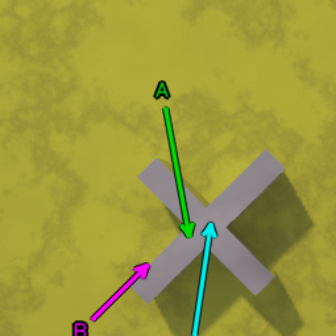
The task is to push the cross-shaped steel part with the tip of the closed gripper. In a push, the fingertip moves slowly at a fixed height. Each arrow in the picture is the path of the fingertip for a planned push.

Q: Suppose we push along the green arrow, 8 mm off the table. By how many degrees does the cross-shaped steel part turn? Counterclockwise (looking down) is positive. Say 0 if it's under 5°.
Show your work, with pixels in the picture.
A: The push goes from (165, 108) to (189, 235).
In the picture, it goes mostly down.
The center of mass is at (209, 225).
The push's line passes left of the center of mass.
Pushing down, left of the center of mass, turns it counterclockwise.
Answer: 40
